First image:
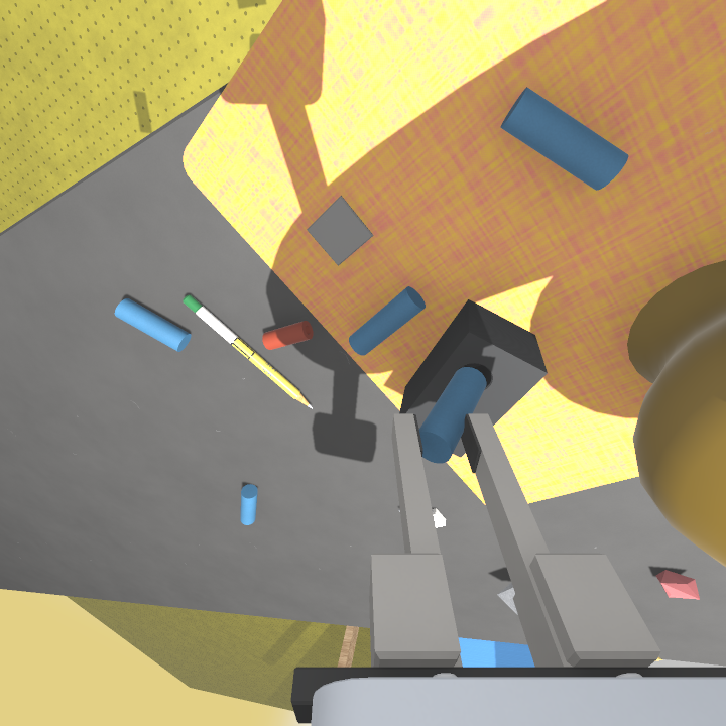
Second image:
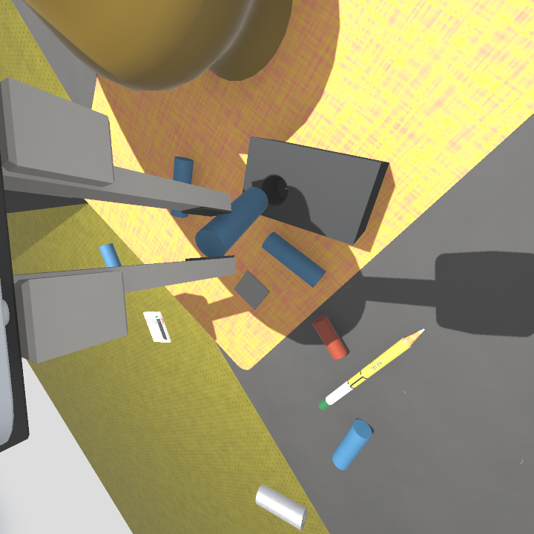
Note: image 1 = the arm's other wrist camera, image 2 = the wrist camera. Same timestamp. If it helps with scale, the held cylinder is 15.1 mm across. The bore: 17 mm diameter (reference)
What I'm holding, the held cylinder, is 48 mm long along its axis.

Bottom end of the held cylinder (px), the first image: [469, 380]
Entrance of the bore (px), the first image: [473, 378]
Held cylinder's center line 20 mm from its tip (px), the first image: [456, 405]
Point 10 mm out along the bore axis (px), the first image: [474, 390]
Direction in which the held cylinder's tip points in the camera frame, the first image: [0.52, -0.48, 0.71]
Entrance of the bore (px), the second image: [273, 190]
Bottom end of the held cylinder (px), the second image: [255, 199]
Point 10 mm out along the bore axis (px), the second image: [265, 192]
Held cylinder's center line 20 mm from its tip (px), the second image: [239, 215]
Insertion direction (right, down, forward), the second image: [0.49, -0.31, 0.82]
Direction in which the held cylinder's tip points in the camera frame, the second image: [0.41, -0.58, 0.71]
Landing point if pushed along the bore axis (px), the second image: [265, 197]
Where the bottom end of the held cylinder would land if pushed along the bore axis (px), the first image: [469, 367]
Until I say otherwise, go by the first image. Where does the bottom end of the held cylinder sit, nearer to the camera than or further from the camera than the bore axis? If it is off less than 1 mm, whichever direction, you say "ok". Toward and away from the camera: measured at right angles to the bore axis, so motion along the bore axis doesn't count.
Nearer
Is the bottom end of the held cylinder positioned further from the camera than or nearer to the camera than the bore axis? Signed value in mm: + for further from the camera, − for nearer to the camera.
-6.8
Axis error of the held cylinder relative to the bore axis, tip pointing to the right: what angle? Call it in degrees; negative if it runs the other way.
+17
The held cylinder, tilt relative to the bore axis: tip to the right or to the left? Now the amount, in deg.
Right, 17°
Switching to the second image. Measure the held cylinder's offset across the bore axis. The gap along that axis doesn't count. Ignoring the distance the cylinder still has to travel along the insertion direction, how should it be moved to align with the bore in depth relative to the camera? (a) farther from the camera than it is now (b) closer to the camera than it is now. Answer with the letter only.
b
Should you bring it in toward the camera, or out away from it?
In toward the camera
